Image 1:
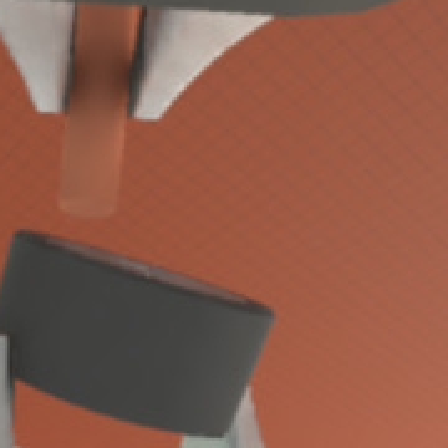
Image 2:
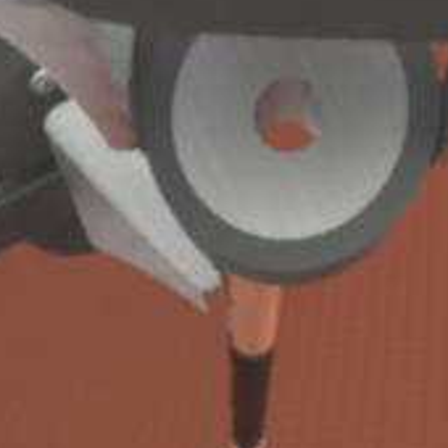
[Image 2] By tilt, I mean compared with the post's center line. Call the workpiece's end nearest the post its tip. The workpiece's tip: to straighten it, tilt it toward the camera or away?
Toward, by 18°.
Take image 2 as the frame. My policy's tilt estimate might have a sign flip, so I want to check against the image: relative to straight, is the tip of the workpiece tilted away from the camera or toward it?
The tip is tilted away from the camera.
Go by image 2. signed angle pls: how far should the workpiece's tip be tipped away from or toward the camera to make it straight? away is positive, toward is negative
-18°
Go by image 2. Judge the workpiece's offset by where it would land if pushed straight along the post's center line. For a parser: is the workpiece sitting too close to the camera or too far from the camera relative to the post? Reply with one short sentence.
It is too far from the camera.
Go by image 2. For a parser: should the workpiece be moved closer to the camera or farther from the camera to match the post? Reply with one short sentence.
It should be moved closer to the camera.
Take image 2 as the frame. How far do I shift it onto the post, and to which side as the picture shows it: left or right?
4.1 mm to the left
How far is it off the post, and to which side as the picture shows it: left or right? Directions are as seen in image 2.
4.1 mm to the right
